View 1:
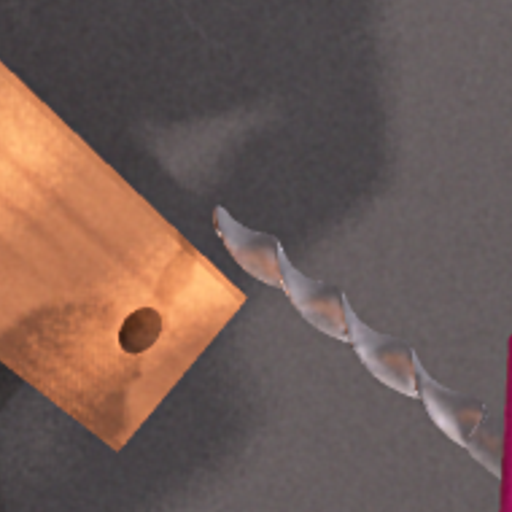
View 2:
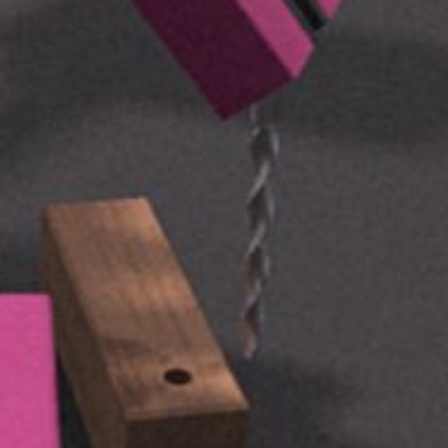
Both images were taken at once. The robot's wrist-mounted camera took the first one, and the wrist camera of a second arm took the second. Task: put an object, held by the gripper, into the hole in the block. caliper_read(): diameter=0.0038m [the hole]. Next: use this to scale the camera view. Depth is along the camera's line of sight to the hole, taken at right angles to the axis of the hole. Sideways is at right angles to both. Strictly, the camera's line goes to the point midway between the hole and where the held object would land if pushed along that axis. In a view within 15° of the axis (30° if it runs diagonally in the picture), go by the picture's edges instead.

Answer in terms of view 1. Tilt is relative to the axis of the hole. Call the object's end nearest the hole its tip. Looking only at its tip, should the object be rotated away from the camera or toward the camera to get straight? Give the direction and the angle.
Toward the camera, 2°
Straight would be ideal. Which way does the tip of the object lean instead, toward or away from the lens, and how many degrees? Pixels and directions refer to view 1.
Away from the lens, 2°
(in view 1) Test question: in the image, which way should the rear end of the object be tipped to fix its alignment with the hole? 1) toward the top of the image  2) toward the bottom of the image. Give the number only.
1
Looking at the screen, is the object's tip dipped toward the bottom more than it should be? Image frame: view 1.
No
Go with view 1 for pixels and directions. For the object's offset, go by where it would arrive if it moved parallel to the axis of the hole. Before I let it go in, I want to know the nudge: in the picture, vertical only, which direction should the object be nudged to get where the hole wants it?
Down
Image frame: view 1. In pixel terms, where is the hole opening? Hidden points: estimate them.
(140, 330)
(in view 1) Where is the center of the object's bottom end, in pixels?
(222, 223)
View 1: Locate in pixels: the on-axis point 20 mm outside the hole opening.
(307, 460)
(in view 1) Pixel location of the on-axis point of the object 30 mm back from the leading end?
(475, 427)
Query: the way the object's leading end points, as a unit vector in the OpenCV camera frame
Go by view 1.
[-0.63, -0.52, 0.58]
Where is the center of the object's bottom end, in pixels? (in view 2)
(249, 351)
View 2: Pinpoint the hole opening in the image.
(177, 376)
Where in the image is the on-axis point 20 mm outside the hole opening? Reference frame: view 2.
(192, 235)
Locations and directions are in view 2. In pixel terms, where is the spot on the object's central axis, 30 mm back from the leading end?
(264, 131)
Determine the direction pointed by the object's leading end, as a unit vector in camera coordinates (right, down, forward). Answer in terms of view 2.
[0.03, 0.77, 0.64]
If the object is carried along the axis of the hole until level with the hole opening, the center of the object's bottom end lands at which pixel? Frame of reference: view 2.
(248, 360)
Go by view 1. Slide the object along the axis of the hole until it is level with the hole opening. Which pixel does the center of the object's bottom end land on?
(211, 215)
